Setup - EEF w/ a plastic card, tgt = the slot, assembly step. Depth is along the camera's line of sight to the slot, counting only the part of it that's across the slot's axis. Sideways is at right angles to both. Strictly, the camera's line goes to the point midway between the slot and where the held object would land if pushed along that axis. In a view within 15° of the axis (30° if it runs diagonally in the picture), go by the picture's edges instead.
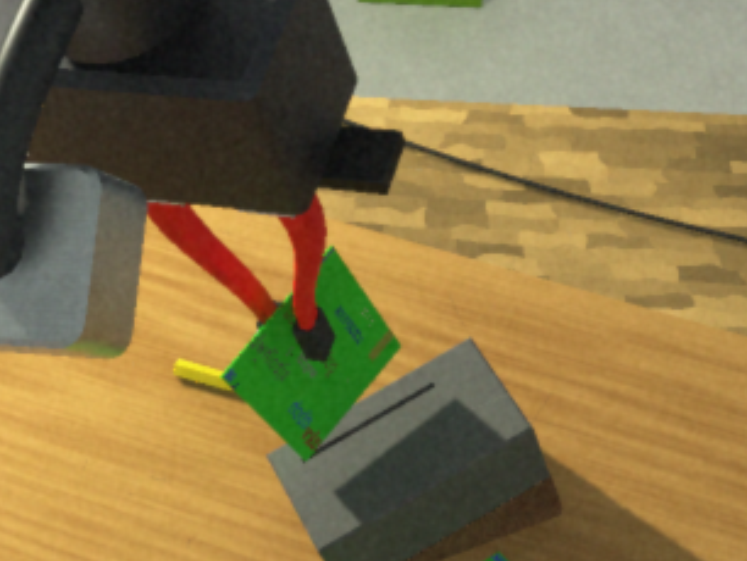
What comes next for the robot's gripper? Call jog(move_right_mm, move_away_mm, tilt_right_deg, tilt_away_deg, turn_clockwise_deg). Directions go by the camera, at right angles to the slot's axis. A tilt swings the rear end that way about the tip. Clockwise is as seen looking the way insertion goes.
jog(1.5, -2.1, 5, 8, 19)

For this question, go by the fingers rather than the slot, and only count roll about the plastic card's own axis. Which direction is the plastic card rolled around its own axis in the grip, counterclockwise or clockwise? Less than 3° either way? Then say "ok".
clockwise
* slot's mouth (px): x=368, y=422
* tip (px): x=353, y=403
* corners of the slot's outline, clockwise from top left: x=300, y=458, x=432, y=382, x=435, y=386, x=303, y=462
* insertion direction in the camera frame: [0.28, 0.55, 0.79]
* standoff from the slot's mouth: 12.5 mm
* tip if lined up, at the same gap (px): x=359, y=405
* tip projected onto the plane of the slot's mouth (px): x=362, y=420
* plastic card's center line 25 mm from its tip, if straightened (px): x=335, y=368
